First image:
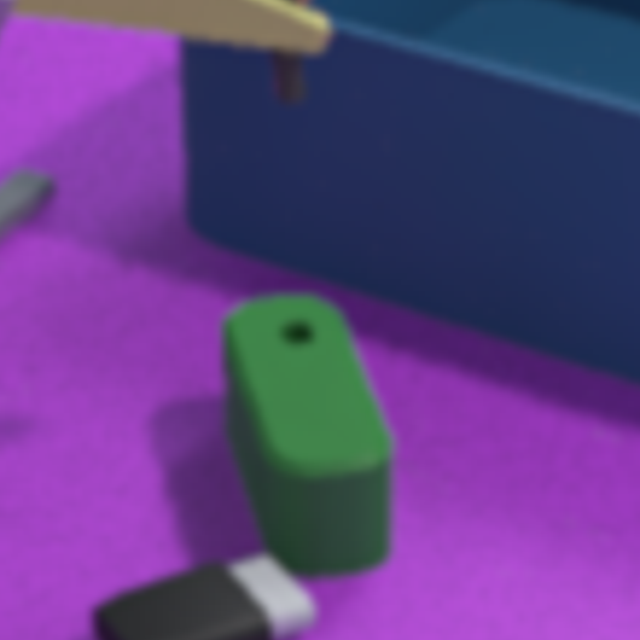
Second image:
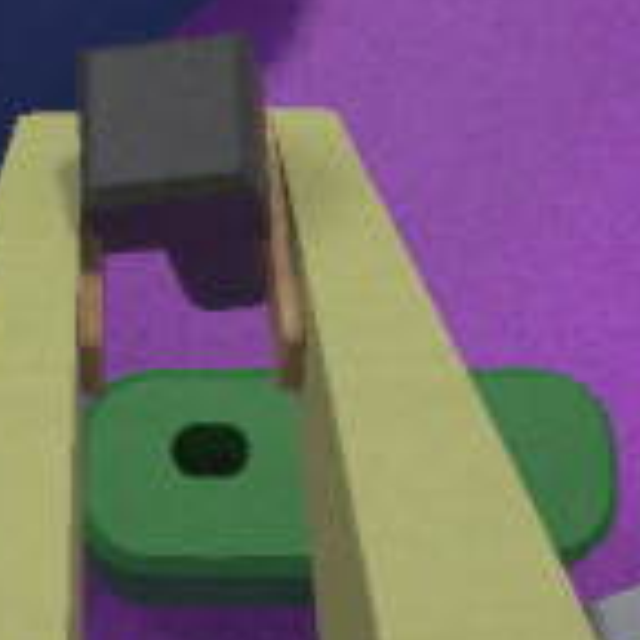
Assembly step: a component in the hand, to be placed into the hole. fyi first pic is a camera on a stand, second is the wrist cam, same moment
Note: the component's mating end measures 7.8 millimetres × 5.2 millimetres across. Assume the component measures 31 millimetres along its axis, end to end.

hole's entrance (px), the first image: [296, 332]
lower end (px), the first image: [290, 96]
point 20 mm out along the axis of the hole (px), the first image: [294, 244]
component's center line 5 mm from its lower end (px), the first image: [287, 71]
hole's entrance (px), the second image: [210, 450]
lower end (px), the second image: [230, 278]
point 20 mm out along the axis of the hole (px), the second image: [216, 398]
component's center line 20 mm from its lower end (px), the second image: [191, 180]
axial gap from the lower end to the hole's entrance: 52.3 mm
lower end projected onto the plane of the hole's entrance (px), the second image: [211, 450]
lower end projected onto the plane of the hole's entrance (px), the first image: [297, 332]
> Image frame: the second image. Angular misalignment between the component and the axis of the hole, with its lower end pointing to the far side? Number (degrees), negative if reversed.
3
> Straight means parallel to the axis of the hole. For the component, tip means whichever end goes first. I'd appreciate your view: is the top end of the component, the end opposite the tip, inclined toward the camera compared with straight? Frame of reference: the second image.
Yes
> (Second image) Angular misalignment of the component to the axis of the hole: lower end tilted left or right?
right
